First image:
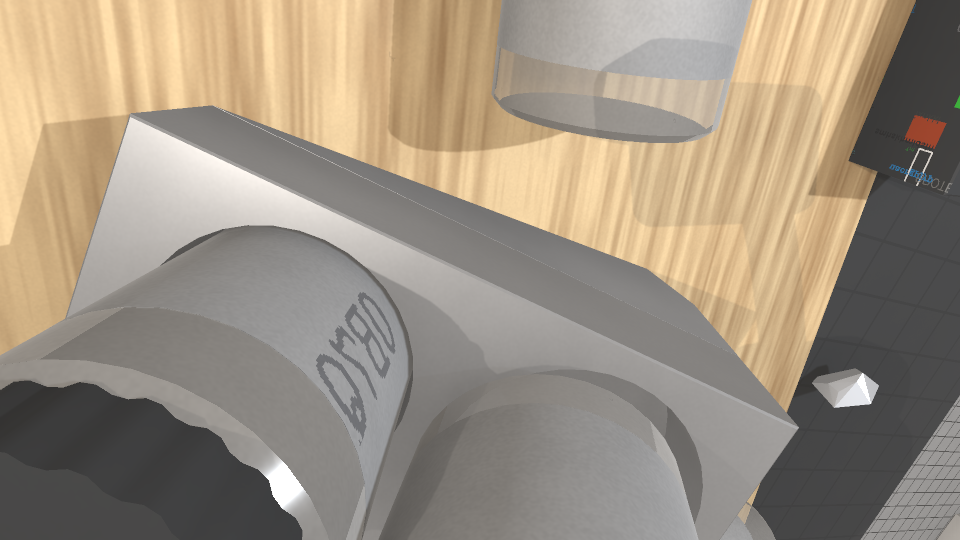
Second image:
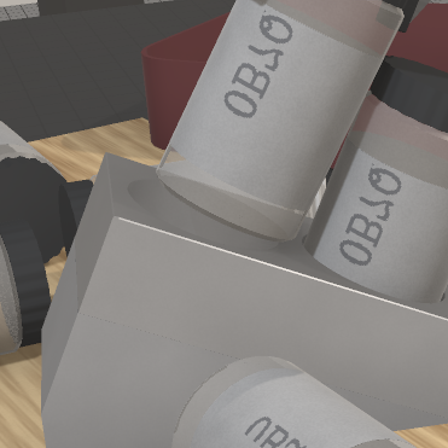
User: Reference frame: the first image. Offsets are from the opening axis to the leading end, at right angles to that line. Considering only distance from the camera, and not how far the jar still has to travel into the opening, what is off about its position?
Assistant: It is too close to the camera

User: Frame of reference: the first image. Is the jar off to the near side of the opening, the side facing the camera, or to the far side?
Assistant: near

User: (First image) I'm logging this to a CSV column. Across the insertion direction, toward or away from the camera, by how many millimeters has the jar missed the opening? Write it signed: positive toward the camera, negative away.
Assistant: 3.6

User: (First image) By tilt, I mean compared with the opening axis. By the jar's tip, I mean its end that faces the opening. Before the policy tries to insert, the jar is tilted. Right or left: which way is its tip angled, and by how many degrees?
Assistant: Right, 6 degrees

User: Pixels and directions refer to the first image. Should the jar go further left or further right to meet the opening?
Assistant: right
